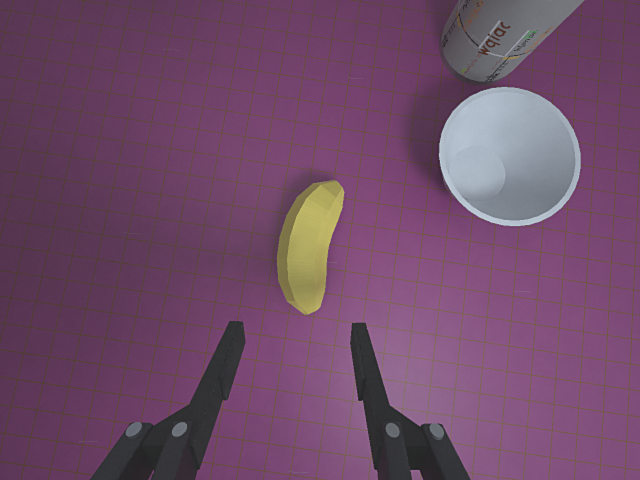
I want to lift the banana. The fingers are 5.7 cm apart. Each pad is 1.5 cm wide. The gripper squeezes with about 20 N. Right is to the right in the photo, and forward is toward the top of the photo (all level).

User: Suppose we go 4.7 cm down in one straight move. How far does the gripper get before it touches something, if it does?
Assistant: All the way
